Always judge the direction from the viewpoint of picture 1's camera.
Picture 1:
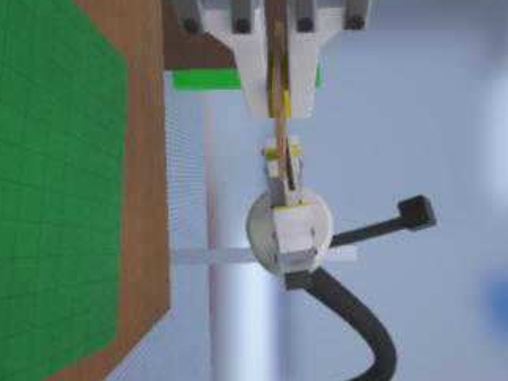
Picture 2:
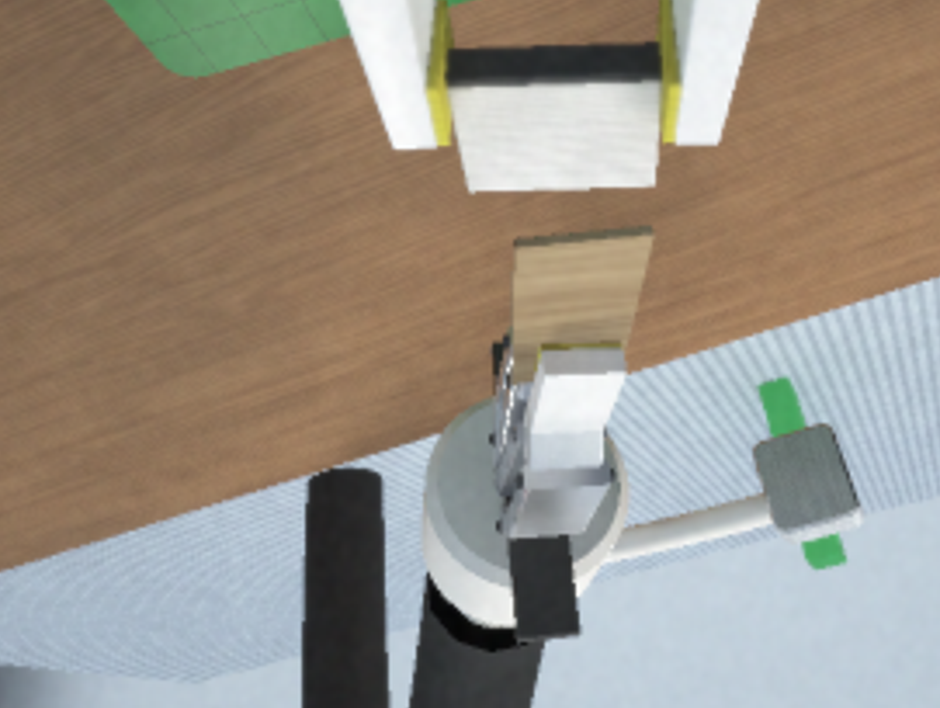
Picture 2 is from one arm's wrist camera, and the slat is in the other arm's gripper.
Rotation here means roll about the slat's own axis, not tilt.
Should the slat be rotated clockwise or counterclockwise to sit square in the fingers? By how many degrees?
2.6 degrees counterclockwise
